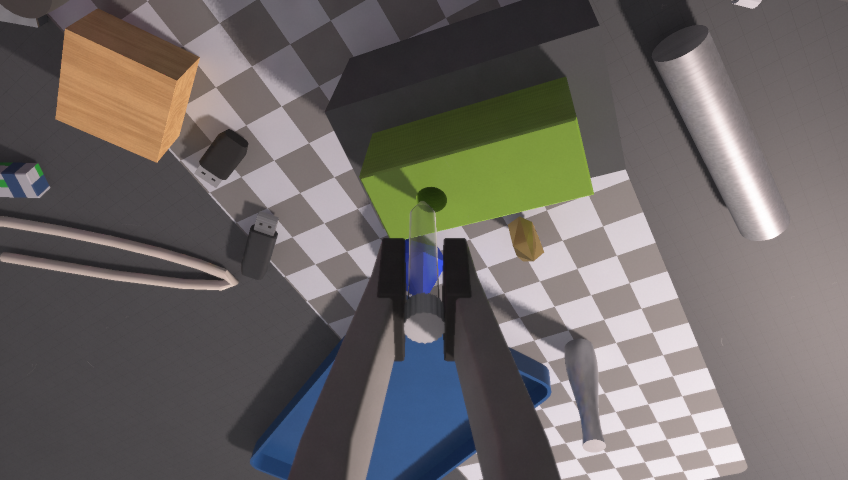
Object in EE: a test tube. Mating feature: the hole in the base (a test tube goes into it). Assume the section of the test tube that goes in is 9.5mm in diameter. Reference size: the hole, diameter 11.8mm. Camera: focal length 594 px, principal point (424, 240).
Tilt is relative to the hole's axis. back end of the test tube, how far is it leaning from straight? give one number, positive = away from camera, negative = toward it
-4.1°

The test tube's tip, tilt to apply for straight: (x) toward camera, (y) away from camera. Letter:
x

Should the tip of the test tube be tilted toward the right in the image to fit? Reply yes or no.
yes

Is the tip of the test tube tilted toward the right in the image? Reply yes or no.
no

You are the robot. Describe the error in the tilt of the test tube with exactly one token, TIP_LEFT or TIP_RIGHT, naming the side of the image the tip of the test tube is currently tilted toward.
TIP_LEFT

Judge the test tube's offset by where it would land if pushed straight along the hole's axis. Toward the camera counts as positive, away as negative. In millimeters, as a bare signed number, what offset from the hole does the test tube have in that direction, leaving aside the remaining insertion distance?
-1

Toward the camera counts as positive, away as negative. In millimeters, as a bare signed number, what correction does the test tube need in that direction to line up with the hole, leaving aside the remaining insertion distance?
1

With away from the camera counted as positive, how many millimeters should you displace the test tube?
-1 mm

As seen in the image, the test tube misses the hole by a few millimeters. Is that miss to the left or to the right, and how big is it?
To the left, 3 mm

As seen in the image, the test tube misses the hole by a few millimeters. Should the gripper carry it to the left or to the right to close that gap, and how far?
To the right, 3 mm
